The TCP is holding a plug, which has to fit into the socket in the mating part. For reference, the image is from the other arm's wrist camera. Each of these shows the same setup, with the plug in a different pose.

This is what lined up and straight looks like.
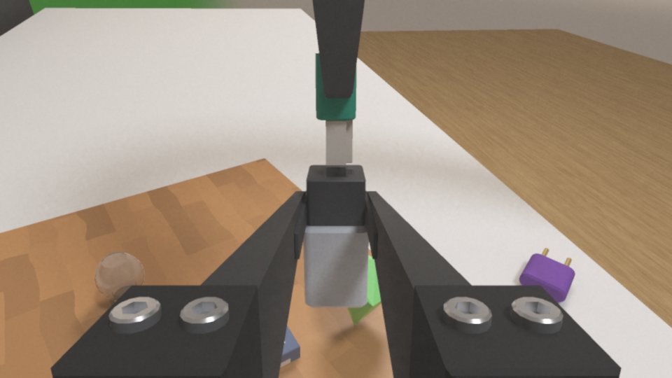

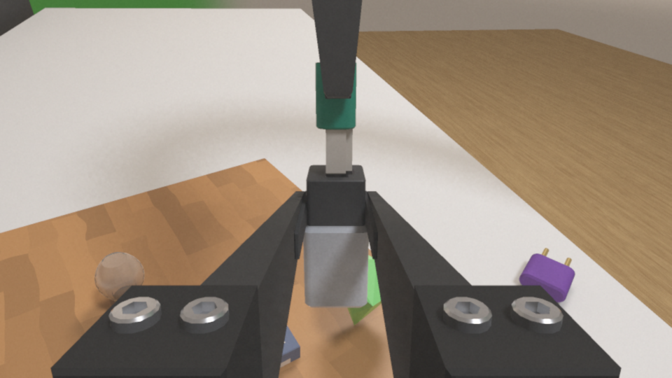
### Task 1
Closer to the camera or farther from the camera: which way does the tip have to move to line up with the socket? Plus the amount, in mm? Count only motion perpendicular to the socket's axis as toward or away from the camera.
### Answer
0 mm
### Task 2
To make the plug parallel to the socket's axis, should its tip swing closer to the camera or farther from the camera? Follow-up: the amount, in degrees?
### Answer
0.1 degrees closer
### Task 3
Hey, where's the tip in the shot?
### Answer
[335, 169]
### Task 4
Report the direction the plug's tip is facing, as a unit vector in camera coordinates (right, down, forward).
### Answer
[0.00, 0.95, 0.31]

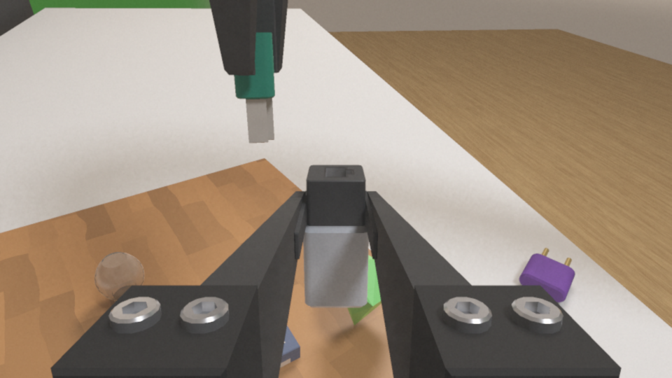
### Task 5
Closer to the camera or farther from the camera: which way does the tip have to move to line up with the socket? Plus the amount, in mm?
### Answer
10 mm closer
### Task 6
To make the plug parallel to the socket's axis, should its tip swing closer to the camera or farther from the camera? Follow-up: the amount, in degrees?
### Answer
3.0 degrees closer
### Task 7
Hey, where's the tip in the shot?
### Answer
[258, 138]
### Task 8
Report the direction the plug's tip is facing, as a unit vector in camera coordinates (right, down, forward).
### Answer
[0.00, 0.93, 0.36]

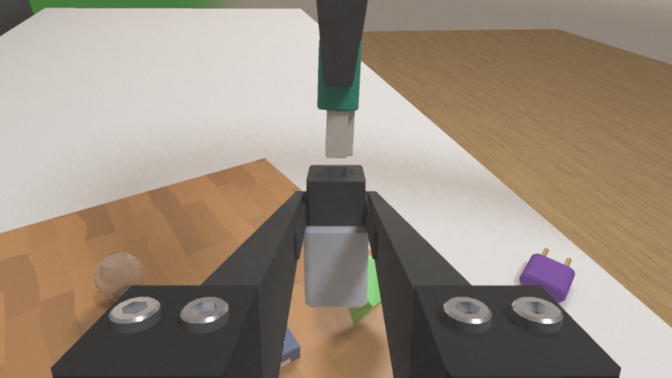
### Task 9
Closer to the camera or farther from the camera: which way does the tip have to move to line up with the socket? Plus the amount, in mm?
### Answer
4 mm farther
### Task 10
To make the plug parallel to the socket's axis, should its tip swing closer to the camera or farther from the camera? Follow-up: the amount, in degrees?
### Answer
0.5 degrees farther
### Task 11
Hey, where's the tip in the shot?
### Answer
[335, 154]
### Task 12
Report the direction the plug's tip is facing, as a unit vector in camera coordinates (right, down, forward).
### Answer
[-0.04, 0.95, 0.30]

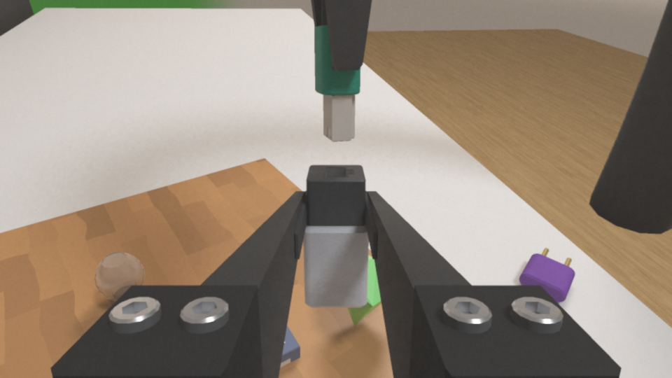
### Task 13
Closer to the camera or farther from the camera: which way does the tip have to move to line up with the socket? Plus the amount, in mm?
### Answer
2 mm closer
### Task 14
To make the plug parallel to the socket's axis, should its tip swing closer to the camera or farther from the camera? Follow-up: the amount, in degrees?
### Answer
0.8 degrees closer
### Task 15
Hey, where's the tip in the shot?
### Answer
[337, 137]
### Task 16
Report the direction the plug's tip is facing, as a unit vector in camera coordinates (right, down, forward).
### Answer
[0.00, 0.95, 0.32]

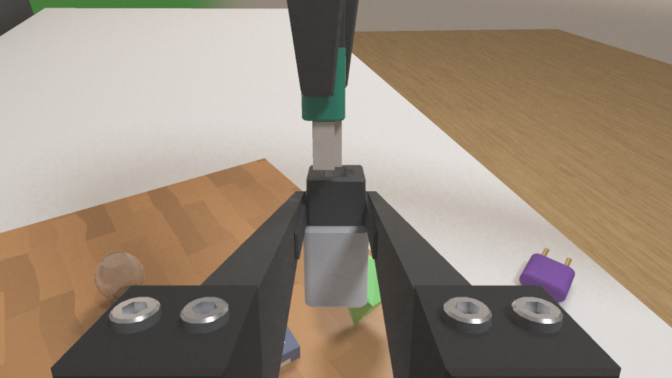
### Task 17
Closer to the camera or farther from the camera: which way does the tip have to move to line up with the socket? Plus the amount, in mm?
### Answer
11 mm farther
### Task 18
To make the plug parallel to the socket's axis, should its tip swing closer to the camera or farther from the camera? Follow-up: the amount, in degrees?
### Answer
0.0 degrees
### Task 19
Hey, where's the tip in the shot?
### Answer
[324, 165]
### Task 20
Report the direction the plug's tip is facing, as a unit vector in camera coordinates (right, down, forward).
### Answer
[0.00, 0.95, 0.31]

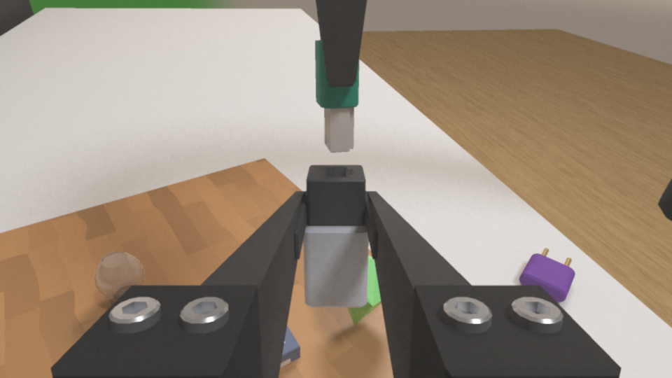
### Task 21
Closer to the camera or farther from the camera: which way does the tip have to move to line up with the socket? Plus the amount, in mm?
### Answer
4 mm closer
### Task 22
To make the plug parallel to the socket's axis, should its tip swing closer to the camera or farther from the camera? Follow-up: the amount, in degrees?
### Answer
3.9 degrees closer
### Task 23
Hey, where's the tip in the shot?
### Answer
[336, 147]
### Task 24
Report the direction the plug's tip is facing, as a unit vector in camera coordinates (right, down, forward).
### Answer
[0.00, 0.93, 0.37]

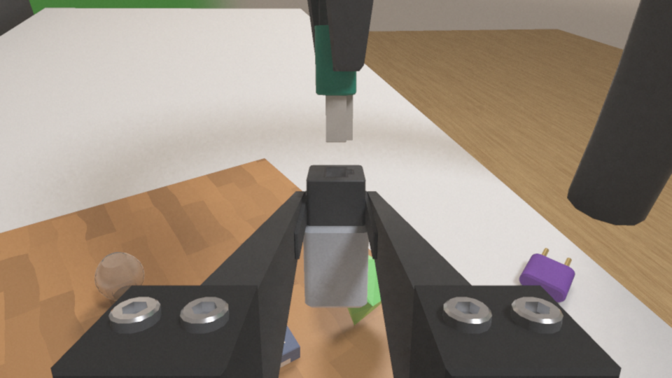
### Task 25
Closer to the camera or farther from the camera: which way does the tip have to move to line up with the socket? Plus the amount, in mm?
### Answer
0 mm
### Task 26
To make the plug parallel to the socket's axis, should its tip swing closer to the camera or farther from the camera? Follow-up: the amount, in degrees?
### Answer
0.0 degrees
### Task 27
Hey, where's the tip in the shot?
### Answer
[336, 139]
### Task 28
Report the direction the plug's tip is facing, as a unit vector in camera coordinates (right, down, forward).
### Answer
[0.00, 0.95, 0.31]
